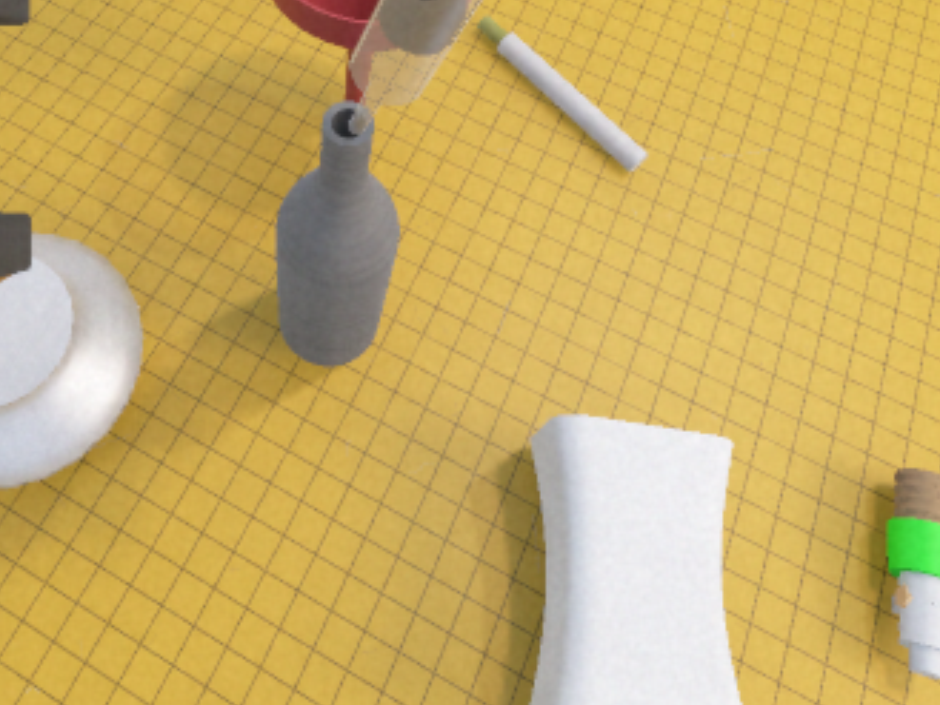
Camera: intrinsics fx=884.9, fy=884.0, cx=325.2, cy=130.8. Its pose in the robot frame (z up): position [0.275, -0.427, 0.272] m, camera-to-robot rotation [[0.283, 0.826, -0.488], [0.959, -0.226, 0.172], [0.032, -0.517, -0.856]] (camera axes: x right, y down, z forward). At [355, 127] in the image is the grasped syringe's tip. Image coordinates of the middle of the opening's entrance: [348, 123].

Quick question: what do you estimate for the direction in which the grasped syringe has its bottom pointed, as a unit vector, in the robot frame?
[-0.07, -0.22, -0.97]
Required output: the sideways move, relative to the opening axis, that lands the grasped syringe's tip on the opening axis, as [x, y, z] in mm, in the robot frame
[-1.5, -0.8, 0.0]
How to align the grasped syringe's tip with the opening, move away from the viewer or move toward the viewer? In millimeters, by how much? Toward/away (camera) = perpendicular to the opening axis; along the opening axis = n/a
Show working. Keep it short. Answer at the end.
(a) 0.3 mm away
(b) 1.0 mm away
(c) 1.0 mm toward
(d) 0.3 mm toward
Bottom at [355, 127], opening at [348, 123]
Gap along the axis ≈ 0.5 mm
Pushed straight in, it lands at [355, 129]
Its miss has a component of 5.1 px toward the viewer
Scale that way ≈ 4.91 px/mm
Offset = 5.1 / 4.91 = 1.0 mm
Answer: b
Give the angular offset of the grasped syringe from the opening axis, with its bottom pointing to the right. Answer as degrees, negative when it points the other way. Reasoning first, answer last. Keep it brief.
Bottom at [355, 127]
30 mm back along its center line: [415, 24]
If it were straight, that would be at [368, 19]
The difference has a component of 47.3 px to the right
At about 6.97 px/mm, that's 47.3 / 6.97 = 6.8 mm
Its upper end leans asin(6.8 / 30) = 13° that way, so its bottom points to the left
Answer: -13
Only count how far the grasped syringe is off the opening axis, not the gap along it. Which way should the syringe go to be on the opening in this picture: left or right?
left
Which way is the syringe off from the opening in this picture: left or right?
right
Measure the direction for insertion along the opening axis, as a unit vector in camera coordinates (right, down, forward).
[-0.03, 0.52, 0.86]
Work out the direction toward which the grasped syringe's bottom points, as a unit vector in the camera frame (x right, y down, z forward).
[-0.26, 0.50, 0.83]
